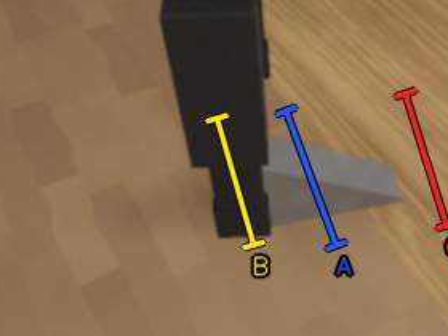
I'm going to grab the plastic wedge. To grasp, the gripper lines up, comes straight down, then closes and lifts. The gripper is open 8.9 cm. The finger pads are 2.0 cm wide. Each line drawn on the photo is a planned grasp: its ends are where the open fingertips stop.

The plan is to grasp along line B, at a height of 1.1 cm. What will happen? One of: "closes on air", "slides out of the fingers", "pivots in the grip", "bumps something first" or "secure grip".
slides out of the fingers
